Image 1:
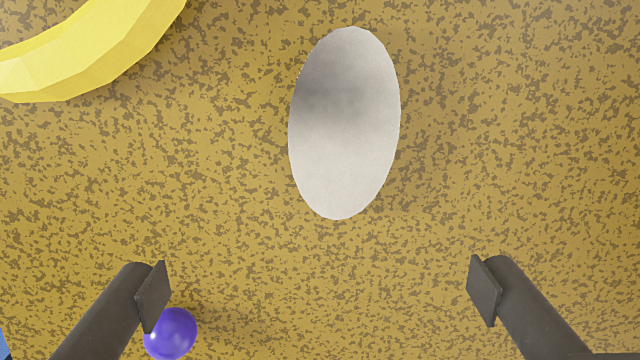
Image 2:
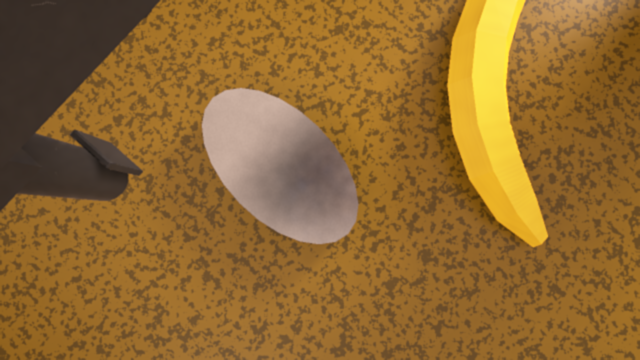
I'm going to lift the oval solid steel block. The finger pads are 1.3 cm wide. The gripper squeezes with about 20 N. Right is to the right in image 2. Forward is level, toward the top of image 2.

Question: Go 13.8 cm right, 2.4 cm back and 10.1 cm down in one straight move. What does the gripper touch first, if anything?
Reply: Nothing
